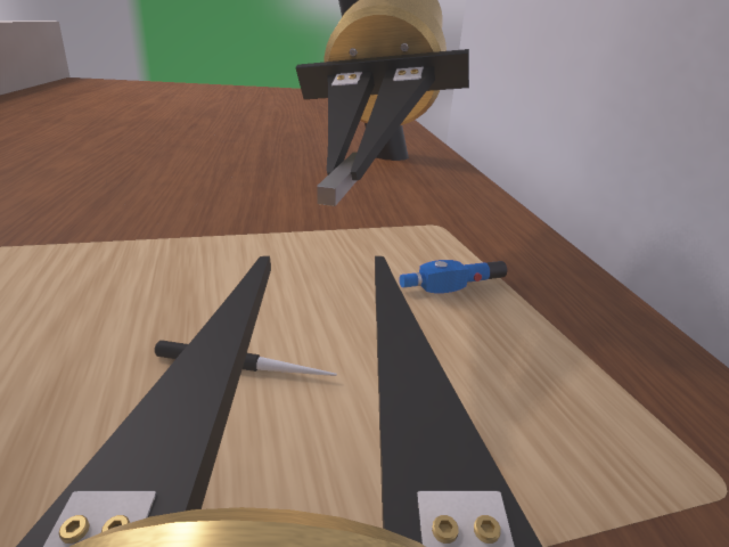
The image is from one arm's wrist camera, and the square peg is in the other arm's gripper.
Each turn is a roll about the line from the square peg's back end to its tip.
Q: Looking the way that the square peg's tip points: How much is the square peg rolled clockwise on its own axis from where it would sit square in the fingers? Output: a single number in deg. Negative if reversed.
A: -9
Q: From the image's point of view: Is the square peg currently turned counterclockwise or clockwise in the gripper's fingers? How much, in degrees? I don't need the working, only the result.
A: 9 deg clockwise
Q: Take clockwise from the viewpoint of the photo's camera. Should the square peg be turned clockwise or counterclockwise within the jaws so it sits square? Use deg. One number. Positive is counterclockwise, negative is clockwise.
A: 9
